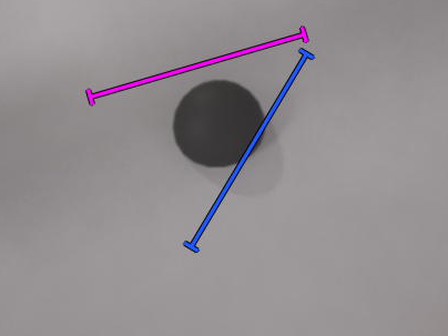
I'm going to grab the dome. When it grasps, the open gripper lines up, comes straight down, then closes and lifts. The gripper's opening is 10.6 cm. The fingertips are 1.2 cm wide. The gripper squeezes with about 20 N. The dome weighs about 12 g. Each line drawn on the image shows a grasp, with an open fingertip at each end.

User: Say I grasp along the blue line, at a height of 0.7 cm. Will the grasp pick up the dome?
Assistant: No
